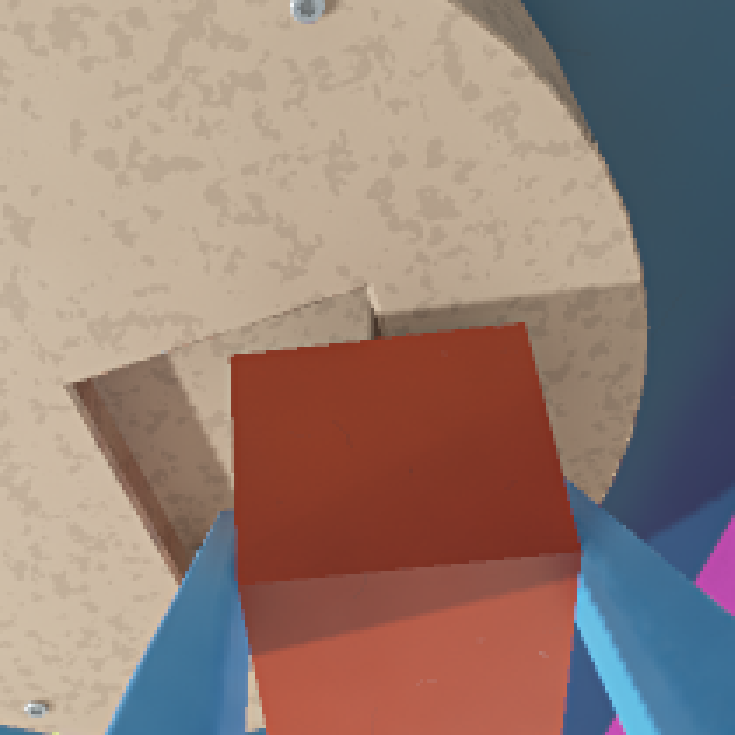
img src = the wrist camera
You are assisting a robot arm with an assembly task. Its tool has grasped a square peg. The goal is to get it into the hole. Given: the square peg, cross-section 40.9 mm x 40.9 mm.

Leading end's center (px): x=382, y=442
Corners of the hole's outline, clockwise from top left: x=72, y=387, x=367, y=291, x=444, y=512, x=185, y=586
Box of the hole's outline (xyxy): [72, 291, 444, 586]
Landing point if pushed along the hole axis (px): x=380, y=428
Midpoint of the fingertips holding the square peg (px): x=392, y=522
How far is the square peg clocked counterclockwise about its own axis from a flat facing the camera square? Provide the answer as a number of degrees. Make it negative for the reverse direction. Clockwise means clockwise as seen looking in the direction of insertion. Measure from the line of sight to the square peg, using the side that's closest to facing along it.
-3
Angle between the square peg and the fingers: 29°
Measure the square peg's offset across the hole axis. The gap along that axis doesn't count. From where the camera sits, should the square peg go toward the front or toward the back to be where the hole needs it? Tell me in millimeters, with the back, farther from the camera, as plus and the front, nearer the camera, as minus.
+1.8 mm
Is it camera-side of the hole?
Yes.
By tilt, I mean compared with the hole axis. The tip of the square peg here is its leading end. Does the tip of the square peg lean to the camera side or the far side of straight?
It leans to the camera side, by 5°.
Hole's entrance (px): x=267, y=453
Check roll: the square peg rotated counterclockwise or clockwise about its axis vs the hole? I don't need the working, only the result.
Clockwise
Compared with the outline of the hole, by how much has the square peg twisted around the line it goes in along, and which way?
Clockwise, 13°.
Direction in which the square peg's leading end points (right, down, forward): [-0.03, -0.77, 0.64]
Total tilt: 5°
